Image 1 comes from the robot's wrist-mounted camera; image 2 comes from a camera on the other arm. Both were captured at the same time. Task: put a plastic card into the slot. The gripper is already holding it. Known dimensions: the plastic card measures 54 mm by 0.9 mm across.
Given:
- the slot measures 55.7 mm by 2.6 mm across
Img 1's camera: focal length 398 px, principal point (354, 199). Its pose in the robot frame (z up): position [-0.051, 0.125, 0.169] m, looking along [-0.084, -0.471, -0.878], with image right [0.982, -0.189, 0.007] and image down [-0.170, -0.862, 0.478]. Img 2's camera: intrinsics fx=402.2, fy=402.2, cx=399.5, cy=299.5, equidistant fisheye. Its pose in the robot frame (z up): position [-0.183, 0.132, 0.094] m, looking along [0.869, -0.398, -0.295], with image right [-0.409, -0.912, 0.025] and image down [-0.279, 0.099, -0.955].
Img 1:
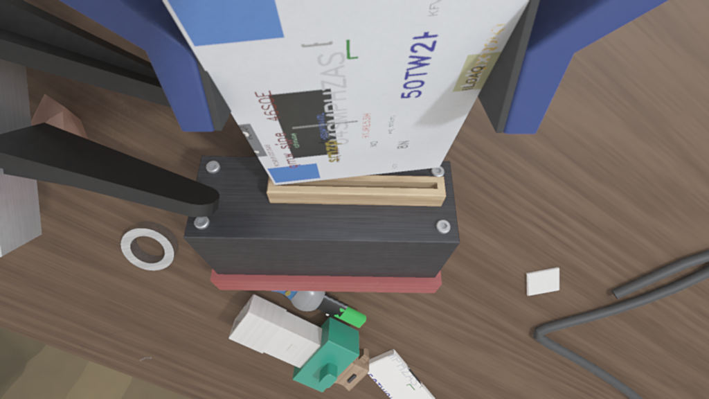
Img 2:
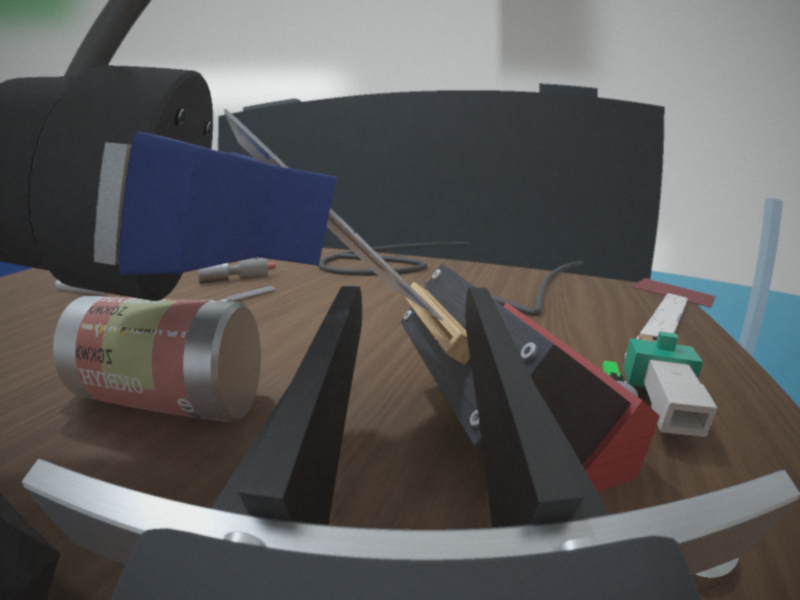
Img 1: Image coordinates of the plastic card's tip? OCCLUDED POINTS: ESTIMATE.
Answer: (357, 174)
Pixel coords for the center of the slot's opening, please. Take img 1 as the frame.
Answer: (356, 184)
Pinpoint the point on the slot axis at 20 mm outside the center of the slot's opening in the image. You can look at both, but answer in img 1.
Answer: (358, 150)
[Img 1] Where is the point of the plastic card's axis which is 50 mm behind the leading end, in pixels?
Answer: (357, 91)
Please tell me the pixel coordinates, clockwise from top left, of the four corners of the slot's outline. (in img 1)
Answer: (275, 178), (437, 182), (437, 189), (274, 185)
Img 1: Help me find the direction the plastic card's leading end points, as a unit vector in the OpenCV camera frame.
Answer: [0.01, 0.29, 0.96]
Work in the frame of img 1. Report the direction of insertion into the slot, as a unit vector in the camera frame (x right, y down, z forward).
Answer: [-0.03, 0.46, 0.89]
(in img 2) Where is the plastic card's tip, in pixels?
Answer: (412, 300)
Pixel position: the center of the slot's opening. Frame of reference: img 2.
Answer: (426, 311)
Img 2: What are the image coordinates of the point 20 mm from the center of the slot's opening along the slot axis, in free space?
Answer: (382, 282)
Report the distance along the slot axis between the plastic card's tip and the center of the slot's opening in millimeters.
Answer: 6.8 mm
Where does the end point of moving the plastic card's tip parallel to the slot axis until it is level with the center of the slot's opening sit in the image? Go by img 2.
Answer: (427, 309)
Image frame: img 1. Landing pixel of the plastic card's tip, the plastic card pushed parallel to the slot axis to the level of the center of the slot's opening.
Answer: (356, 185)
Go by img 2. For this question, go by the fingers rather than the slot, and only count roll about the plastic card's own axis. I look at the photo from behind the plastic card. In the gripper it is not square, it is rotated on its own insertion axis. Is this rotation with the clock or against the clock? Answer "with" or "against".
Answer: against
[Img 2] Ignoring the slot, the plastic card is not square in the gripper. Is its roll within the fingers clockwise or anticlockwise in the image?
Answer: Anticlockwise
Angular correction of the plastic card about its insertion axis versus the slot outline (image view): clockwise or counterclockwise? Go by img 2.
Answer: clockwise
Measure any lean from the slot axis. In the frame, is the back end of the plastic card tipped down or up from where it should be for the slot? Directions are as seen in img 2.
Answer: up
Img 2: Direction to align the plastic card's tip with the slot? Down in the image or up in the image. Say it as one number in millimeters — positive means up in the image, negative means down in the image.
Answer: -0.5
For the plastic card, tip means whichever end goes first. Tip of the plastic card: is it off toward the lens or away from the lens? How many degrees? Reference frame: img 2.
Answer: Away from the lens, 3.1°
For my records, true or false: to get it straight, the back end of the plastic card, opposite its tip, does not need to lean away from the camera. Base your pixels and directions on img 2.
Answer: False
